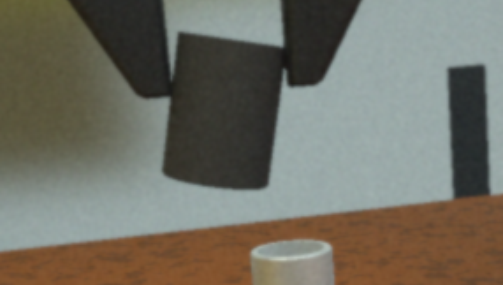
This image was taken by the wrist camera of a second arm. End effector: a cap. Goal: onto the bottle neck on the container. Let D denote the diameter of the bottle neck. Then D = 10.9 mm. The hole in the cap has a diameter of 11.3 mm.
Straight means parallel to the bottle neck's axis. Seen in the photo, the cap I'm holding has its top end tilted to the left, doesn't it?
No
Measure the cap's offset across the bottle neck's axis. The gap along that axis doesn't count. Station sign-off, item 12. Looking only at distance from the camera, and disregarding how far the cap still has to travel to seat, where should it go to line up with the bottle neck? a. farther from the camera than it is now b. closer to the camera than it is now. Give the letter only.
b
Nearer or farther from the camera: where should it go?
nearer
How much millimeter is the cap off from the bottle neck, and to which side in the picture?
9.3 mm to the left
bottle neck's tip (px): (290, 248)
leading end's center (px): (215, 180)
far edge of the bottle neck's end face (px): (288, 240)
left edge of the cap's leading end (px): (161, 173)
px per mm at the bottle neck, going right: 7.5
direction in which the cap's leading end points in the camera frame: [-0.14, 0.97, 0.18]
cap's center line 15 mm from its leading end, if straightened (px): (204, 69)
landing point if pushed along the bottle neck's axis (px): (221, 243)
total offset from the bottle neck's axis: 11.8 mm
